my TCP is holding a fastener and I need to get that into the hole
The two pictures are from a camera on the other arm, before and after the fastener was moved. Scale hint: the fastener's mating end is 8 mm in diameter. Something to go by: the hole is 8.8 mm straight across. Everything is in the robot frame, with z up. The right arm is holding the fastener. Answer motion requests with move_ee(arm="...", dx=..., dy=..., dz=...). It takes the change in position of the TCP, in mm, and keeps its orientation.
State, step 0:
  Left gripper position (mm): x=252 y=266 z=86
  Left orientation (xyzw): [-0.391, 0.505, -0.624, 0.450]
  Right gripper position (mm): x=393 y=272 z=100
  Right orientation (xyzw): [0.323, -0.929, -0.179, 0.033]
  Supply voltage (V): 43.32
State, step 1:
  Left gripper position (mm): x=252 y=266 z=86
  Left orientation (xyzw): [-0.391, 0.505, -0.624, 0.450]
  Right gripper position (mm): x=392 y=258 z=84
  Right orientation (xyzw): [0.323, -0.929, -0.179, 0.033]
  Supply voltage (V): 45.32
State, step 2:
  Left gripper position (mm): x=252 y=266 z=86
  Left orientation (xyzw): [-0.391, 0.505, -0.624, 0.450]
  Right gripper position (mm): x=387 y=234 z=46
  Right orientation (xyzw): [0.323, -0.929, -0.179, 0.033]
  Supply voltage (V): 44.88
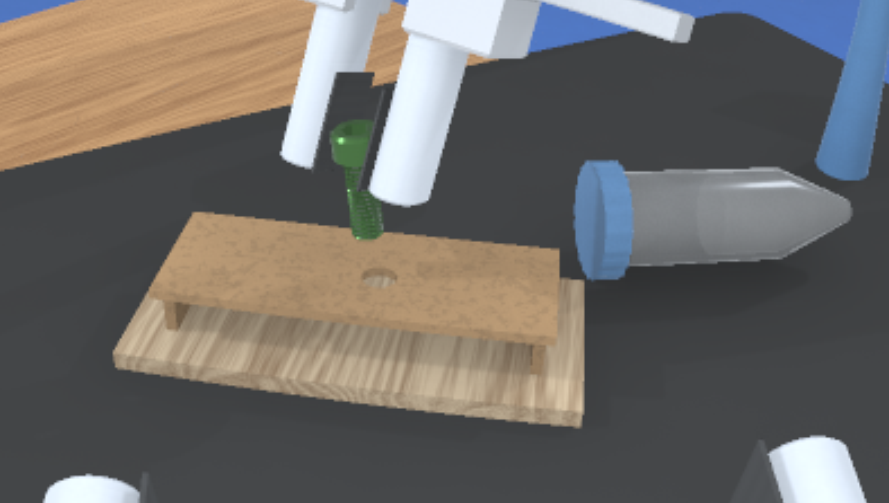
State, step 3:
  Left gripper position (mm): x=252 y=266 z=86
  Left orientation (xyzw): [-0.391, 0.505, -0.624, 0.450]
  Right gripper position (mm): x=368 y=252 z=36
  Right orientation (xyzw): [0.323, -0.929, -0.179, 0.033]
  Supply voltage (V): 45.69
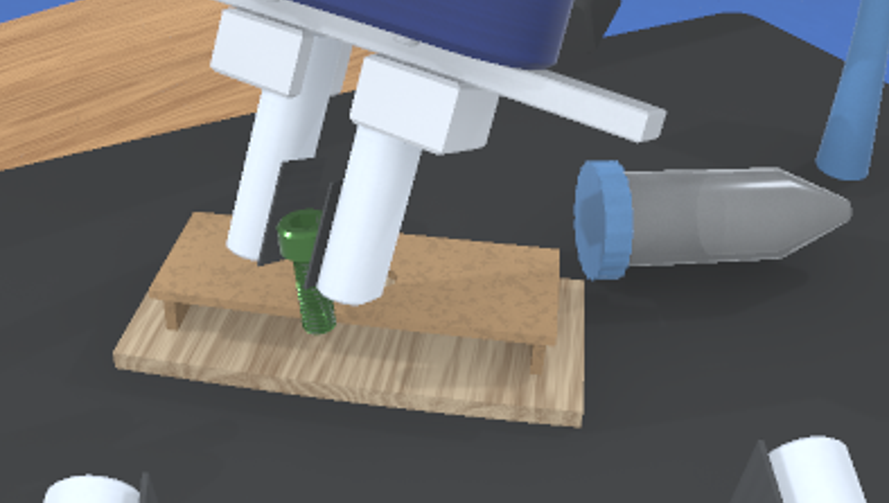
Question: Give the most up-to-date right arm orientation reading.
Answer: [0.323, -0.929, -0.179, 0.033]

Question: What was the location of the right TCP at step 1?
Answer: x=392 y=258 z=84

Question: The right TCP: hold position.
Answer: move_ee(arm="right", dx=0, dy=0, dz=0)
